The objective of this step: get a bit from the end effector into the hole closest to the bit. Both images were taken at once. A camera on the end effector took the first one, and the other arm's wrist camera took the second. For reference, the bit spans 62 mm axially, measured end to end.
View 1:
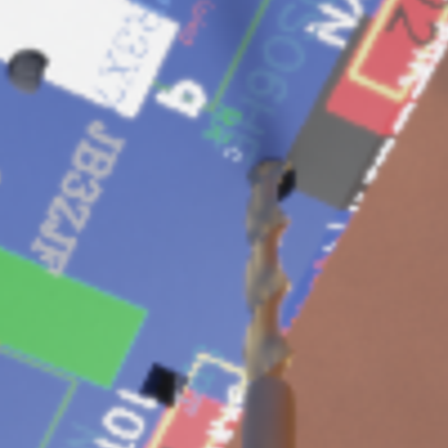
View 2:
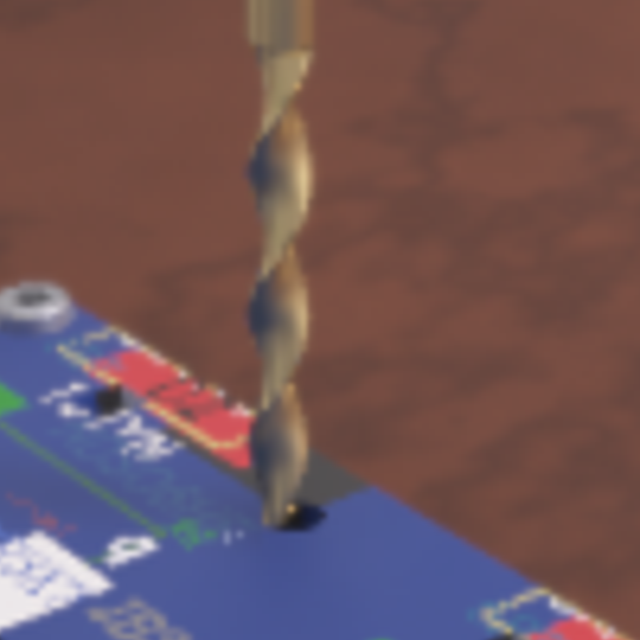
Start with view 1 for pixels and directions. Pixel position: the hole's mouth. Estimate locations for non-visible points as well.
[272, 180]

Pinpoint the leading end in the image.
[267, 170]

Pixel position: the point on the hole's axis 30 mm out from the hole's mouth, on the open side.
[273, 332]

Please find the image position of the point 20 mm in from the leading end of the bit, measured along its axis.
[268, 292]

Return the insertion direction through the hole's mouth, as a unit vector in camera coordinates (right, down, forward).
[0.00, -0.47, 0.88]

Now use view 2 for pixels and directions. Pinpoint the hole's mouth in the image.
[293, 517]

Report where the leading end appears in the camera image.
[275, 513]

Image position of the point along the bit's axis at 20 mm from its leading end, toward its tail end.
[278, 252]

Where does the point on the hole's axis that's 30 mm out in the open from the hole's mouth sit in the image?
[245, 99]

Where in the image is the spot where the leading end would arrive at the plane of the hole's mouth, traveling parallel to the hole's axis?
[276, 517]

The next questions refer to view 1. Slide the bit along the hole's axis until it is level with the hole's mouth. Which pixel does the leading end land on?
[267, 169]

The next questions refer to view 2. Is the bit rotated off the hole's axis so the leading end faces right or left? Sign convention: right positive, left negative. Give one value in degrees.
-6

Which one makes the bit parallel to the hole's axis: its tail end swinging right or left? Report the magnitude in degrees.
6° left

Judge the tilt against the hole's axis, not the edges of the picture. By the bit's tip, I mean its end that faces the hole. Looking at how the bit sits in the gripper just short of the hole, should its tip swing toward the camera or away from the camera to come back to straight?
Its tip should swing 4° toward the camera.

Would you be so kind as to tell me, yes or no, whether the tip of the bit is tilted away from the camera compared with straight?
Yes

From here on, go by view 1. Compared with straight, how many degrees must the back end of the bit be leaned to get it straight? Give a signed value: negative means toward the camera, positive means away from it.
-7°

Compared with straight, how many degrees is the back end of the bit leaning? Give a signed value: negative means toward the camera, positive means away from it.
+7°
